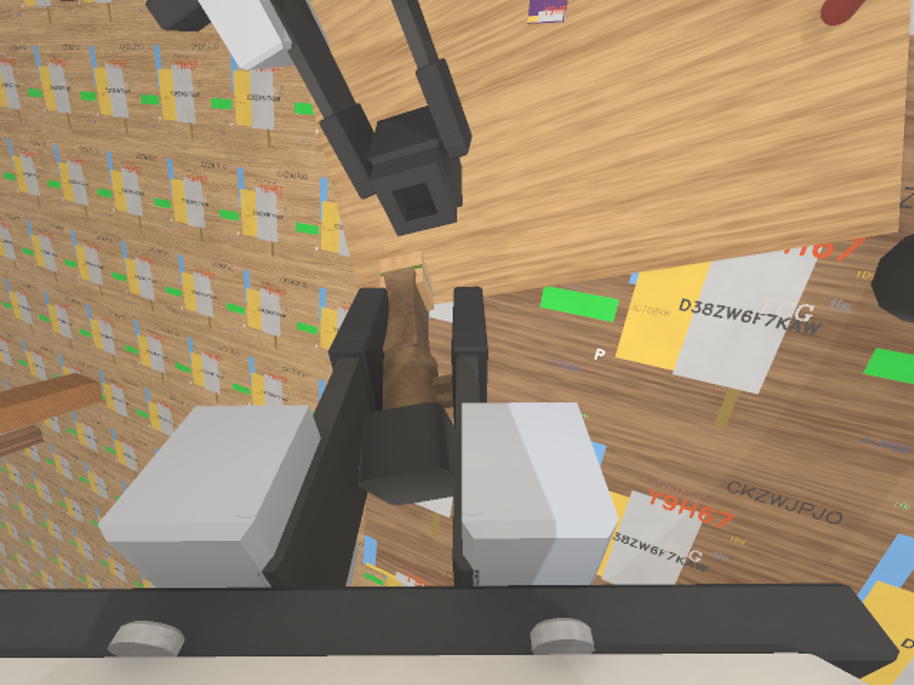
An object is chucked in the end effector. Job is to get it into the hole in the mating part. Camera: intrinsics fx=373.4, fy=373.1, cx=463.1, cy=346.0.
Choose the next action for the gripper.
Swing the object's rear end 6° to the left, pivoting on its leading end. Roll it 5° anticlockwise, as seen from its rear end. Then slide it straight in.
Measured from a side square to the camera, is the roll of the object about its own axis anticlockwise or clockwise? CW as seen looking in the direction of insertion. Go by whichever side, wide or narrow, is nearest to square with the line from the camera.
anticlockwise
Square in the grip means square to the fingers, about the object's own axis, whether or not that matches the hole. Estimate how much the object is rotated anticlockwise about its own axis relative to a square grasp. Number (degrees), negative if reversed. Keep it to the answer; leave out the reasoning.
10
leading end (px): (407, 269)
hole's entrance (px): (415, 202)
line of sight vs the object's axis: 43°
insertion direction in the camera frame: [-0.01, -0.81, 0.58]
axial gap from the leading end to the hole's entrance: 29 mm
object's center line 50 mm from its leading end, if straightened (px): (384, 465)
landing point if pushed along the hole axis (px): (414, 202)
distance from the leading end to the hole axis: 0 mm
